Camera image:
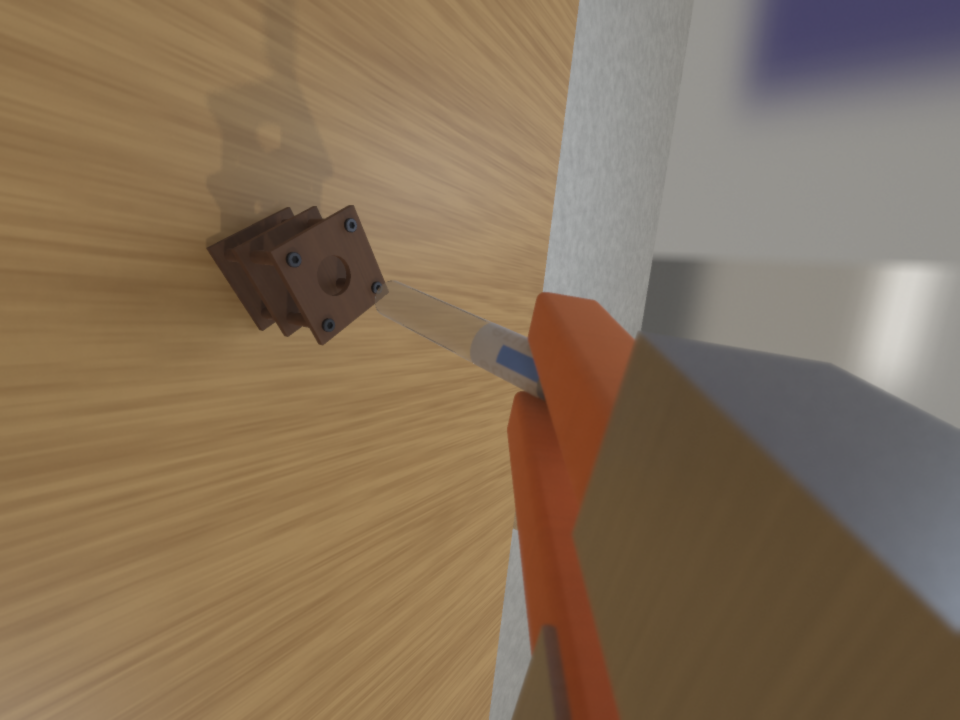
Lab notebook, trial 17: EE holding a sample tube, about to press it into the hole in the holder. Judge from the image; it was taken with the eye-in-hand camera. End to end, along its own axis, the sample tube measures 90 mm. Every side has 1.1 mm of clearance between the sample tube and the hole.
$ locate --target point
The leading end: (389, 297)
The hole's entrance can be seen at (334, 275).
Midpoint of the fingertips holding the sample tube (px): (549, 369)

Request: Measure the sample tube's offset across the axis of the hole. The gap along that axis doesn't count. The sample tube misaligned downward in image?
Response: Yes

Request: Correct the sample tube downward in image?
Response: No
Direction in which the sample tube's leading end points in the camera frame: [-0.72, -0.37, 0.58]
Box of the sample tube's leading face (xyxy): [374, 281, 402, 313]

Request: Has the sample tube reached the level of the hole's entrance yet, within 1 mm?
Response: No

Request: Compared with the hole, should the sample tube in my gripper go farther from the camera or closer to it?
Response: It should go closer to the camera.
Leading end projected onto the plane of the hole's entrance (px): (336, 291)
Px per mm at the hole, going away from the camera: 2.3
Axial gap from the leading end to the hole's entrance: 27 mm
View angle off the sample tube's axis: 40 deg
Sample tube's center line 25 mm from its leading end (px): (438, 321)

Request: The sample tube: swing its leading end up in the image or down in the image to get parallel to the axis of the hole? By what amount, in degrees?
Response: 12 deg down

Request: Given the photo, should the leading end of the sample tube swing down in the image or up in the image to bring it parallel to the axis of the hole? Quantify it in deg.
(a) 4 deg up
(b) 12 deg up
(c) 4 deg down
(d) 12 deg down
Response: d

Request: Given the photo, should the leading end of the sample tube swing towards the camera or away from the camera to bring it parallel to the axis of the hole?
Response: Towards

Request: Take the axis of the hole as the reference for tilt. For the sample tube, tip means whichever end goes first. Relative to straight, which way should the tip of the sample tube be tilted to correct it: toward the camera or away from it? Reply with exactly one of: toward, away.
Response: toward
